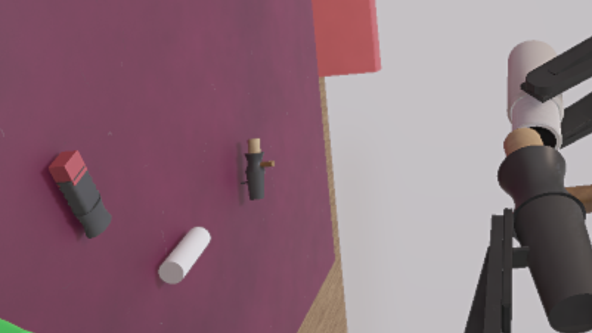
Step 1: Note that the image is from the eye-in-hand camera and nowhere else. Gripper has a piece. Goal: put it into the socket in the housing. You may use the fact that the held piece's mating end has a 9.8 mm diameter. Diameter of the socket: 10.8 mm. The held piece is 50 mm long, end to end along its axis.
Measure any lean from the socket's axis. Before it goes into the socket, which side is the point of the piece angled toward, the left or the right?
It's angled toward the left.
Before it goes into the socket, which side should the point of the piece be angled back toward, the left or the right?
It should be angled back toward the right.
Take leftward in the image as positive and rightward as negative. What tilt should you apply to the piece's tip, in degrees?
-12°
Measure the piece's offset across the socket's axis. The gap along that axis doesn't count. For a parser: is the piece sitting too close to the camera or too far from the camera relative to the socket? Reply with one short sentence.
It is too close to the camera.
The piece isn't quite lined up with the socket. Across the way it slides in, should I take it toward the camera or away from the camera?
away
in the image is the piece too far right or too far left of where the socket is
too far left
